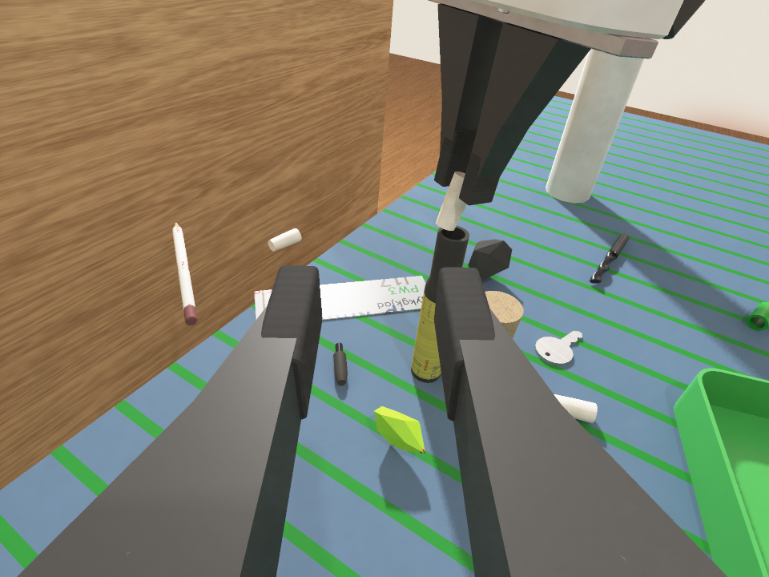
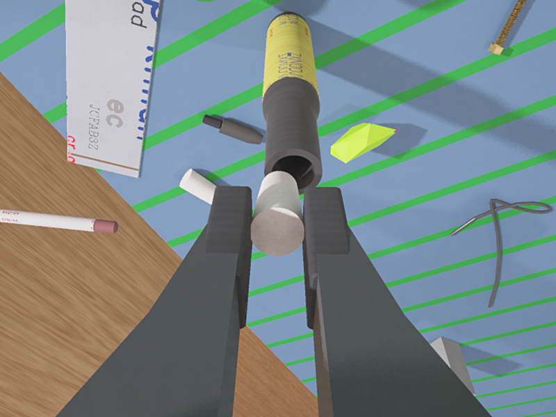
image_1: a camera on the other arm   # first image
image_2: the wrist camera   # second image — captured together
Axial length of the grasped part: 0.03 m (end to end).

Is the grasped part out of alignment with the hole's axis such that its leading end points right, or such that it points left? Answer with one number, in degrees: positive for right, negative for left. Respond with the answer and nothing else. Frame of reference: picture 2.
0.3
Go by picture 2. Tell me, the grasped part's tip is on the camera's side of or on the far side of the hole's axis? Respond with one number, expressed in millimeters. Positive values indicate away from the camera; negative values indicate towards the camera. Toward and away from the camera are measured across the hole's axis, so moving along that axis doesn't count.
3
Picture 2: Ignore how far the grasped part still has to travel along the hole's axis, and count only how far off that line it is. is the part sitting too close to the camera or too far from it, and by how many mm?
too far from the camera, 3 mm
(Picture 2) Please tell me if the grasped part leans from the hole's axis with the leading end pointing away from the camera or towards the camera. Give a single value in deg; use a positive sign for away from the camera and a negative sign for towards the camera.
17.7
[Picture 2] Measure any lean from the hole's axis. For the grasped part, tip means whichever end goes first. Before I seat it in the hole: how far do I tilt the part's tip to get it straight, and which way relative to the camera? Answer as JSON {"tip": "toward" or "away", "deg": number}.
{"tip": "toward", "deg": 17.7}
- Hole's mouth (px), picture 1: (453, 233)
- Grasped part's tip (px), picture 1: (444, 226)
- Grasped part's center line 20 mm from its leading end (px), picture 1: (459, 193)
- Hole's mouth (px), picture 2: (293, 173)
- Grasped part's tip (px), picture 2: (279, 188)
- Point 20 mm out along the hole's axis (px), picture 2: (294, 217)
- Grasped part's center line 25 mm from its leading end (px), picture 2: (277, 224)
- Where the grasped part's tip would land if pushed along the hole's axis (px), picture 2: (279, 182)
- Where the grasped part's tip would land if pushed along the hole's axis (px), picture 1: (444, 230)
